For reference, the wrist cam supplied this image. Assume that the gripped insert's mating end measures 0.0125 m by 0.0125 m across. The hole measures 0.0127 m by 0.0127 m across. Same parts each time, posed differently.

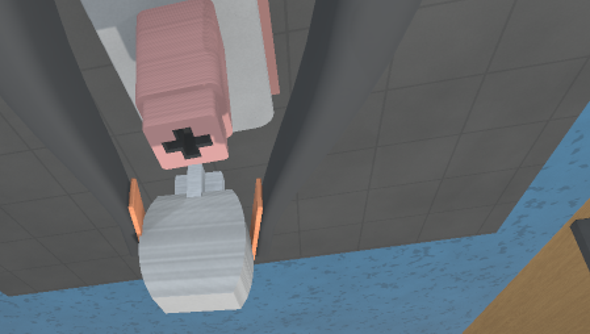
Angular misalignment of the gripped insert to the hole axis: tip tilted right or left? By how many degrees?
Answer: 4° right
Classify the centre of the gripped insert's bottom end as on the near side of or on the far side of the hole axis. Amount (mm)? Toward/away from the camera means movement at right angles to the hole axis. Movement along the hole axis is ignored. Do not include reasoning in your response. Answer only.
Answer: 4.8 mm to the near side
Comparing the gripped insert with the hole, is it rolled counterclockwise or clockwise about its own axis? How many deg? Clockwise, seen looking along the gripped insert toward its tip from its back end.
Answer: 1° clockwise

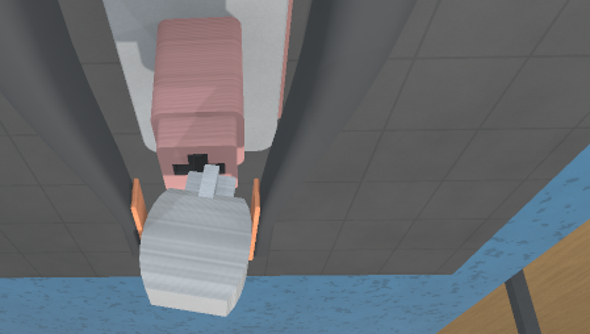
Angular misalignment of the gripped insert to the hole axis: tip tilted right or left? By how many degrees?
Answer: 9° right
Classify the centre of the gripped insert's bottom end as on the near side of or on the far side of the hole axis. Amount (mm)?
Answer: 2.1 mm to the near side
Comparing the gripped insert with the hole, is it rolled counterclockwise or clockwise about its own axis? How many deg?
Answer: 3° clockwise

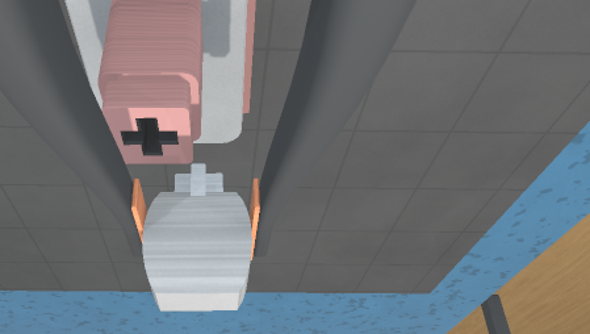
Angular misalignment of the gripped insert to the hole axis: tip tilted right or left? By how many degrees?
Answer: 1° left
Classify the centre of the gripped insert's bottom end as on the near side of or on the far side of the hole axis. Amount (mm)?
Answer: 9.0 mm to the far side
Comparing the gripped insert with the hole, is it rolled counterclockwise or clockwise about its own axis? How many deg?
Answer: 1° clockwise

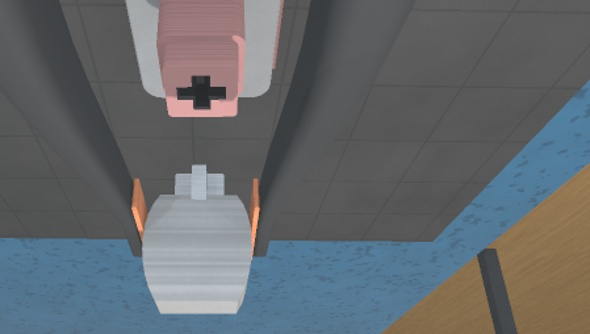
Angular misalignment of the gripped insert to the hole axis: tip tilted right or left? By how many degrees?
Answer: 0°
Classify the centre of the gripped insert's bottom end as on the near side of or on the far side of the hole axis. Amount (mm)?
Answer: 0.0 mm
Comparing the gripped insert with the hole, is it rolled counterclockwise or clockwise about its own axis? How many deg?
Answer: 0°

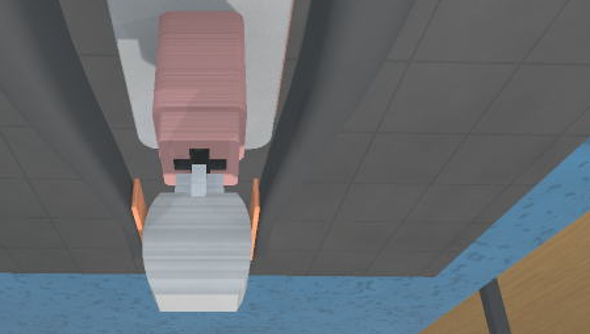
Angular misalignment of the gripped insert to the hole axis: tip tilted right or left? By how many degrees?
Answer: 0°
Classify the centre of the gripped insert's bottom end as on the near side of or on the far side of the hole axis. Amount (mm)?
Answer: 0.0 mm
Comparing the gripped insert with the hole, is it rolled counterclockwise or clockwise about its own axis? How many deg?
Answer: 0°

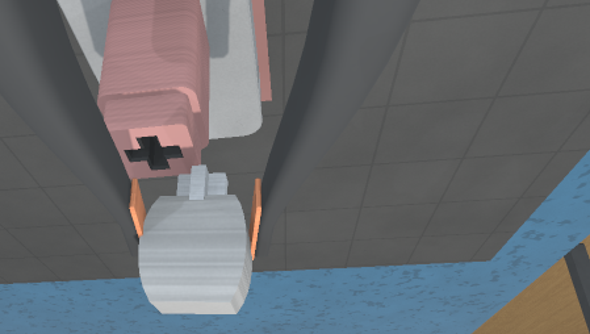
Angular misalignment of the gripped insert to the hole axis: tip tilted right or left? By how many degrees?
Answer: 2° right
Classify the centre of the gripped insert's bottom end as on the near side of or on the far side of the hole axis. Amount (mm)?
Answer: 6.1 mm to the far side
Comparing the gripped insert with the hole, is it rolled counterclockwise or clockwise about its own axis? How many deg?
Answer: 0°

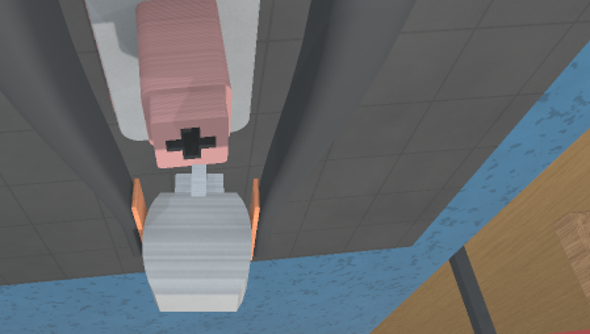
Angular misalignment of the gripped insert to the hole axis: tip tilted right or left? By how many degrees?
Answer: 7° right
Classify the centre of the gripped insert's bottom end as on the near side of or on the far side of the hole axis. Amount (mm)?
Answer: 1.8 mm to the near side
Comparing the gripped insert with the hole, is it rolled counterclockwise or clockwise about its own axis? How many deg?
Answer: 0°

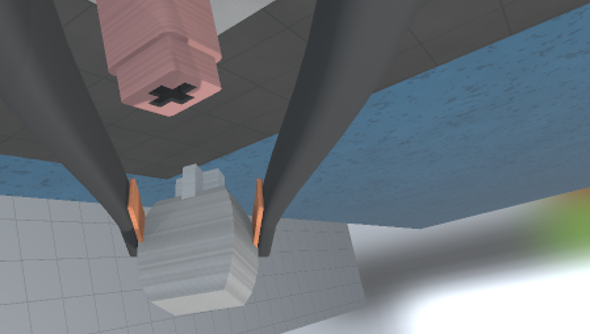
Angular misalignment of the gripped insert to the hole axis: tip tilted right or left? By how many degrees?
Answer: 11° right
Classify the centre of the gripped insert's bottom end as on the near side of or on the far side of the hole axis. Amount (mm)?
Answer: 2.5 mm to the near side
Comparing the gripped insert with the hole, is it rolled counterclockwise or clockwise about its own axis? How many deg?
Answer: 15° clockwise
